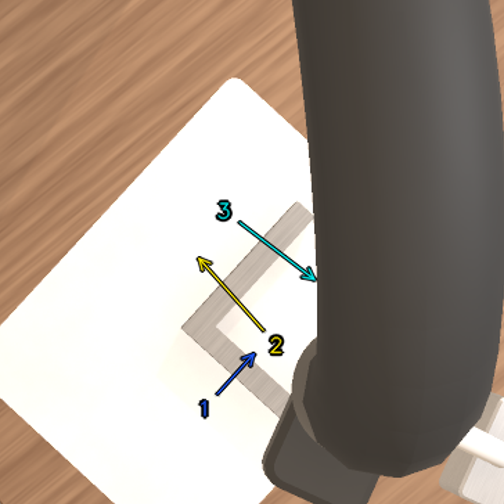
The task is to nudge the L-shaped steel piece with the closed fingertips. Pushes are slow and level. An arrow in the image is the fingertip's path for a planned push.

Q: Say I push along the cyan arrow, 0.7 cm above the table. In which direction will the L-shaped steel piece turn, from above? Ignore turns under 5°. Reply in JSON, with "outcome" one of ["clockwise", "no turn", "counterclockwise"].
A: {"outcome": "clockwise"}
